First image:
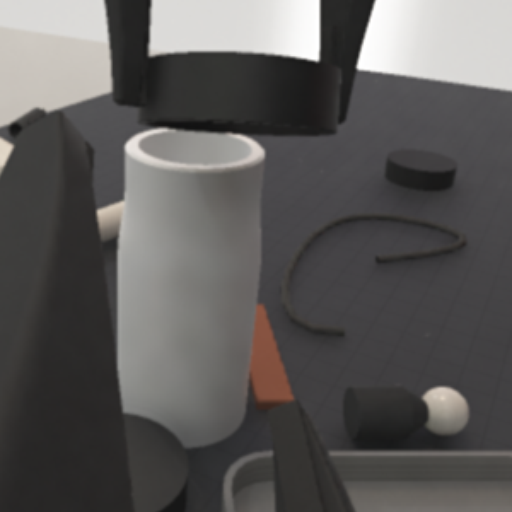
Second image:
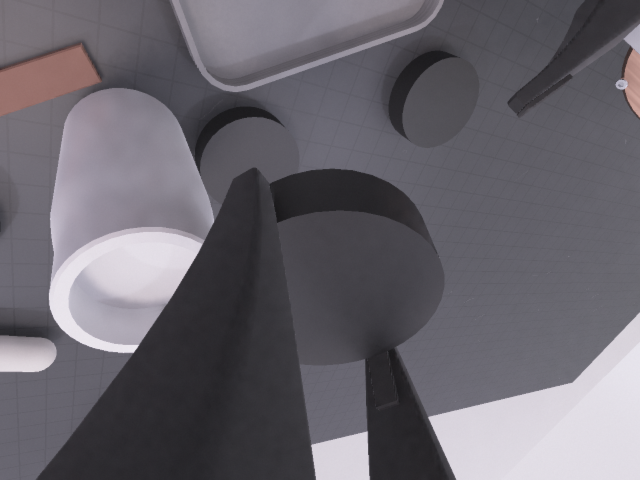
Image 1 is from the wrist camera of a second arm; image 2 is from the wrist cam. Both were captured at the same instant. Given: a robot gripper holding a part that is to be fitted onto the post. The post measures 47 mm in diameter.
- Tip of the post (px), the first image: x=195, y=146
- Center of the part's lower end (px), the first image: x=236, y=129
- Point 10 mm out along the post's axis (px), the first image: x=196, y=117
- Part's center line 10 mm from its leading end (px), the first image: x=238, y=90
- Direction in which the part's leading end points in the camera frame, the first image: [-0.06, 0.99, 0.12]
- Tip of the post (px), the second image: x=147, y=297
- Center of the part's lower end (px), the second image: x=325, y=256
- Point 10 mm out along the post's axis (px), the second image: x=151, y=323
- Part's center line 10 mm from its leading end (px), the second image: x=329, y=284
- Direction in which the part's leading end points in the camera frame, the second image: [-0.07, -0.65, 0.76]
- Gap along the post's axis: 20.1 mm
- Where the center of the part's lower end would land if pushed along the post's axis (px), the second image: x=298, y=214
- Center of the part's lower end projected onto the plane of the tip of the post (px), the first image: x=230, y=200
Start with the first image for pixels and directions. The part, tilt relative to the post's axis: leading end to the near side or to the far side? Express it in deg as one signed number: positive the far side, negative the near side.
-19
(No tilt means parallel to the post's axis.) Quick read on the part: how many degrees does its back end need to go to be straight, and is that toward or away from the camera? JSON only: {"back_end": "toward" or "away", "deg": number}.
{"back_end": "toward", "deg": 19}
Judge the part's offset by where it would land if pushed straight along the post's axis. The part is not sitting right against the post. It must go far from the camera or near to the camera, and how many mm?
Far from the camera, by 47.3 mm.
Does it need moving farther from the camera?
Yes.
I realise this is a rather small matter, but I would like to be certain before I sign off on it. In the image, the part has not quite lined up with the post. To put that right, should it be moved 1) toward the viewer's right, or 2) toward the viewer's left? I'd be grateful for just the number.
2
